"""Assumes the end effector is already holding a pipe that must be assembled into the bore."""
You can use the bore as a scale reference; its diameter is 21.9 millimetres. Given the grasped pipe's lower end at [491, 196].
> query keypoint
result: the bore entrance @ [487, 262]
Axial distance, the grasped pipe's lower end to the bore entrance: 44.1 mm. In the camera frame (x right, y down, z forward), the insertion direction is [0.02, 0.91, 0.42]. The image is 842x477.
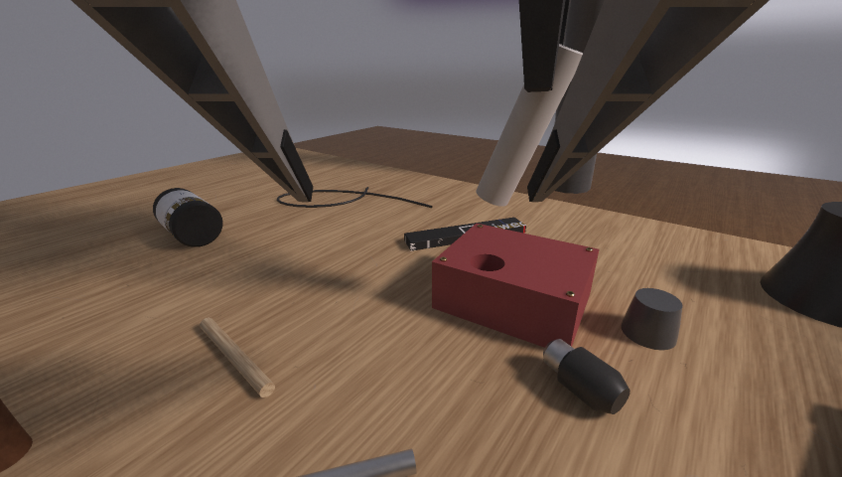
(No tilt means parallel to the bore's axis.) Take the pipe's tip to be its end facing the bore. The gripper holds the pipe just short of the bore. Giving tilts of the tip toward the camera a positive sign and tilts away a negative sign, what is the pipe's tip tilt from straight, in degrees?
-5°
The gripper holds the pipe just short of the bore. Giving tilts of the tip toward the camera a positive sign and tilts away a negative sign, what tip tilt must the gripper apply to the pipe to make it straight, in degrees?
+5°
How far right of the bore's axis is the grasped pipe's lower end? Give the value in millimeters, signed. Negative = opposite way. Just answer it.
0
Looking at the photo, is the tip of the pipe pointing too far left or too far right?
It's pointing too far left.
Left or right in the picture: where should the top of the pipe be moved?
Left
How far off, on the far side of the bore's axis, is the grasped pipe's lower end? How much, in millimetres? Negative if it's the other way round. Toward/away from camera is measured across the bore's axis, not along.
-1
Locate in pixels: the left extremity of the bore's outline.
[470, 260]
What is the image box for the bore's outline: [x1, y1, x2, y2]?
[469, 254, 504, 271]
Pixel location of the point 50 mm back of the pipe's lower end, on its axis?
[531, 114]
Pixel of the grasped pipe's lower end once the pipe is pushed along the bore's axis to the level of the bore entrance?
[487, 262]
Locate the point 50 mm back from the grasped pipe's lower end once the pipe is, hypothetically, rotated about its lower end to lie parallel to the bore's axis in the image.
[497, 106]
